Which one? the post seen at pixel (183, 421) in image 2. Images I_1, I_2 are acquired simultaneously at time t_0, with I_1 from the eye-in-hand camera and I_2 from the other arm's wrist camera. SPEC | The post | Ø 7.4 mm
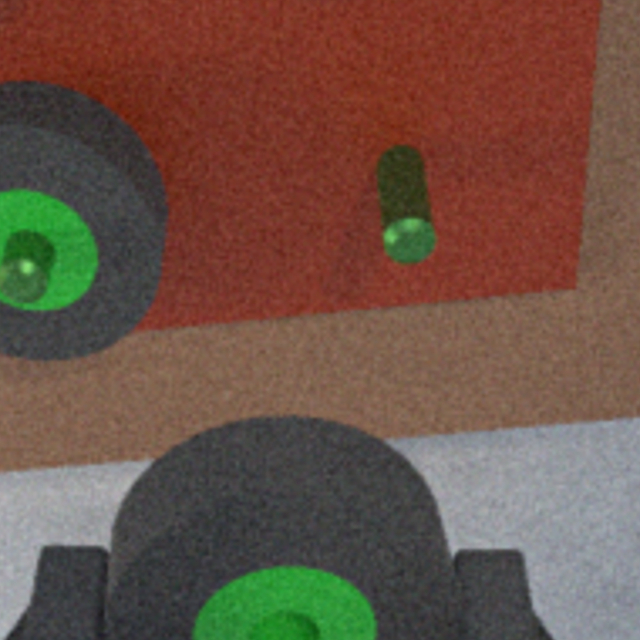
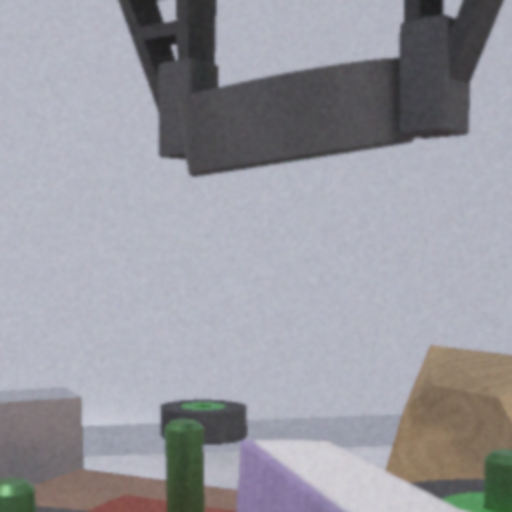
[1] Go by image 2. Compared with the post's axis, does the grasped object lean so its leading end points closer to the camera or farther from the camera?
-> farther
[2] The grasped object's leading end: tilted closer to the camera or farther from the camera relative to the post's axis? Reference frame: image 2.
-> farther
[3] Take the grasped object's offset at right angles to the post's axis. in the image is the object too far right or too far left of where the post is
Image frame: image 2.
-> too far right
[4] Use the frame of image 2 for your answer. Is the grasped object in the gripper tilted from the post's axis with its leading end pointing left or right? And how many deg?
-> right, 6 deg
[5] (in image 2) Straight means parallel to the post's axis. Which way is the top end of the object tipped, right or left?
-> It's tipped left.
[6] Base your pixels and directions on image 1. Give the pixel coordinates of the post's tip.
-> (410, 246)
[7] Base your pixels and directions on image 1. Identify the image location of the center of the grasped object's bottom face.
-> (276, 551)
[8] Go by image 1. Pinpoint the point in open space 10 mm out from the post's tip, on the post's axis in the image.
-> (415, 286)
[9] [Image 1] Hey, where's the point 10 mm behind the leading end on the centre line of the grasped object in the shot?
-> (282, 607)
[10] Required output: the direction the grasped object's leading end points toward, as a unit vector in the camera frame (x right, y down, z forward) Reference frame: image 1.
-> [-0.05, -0.68, 0.74]
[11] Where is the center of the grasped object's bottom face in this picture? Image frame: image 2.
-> (298, 160)
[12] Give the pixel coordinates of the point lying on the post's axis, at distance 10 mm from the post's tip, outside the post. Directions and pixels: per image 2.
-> (182, 370)
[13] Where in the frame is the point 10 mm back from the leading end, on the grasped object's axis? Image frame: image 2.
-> (291, 106)
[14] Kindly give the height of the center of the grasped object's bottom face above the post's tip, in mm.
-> 49 mm
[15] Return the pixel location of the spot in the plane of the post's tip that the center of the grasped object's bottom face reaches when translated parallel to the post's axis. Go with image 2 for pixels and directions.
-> (302, 422)
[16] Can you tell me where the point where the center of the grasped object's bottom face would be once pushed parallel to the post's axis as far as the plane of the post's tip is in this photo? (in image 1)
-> (278, 316)
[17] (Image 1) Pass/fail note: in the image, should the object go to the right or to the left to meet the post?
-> To the right
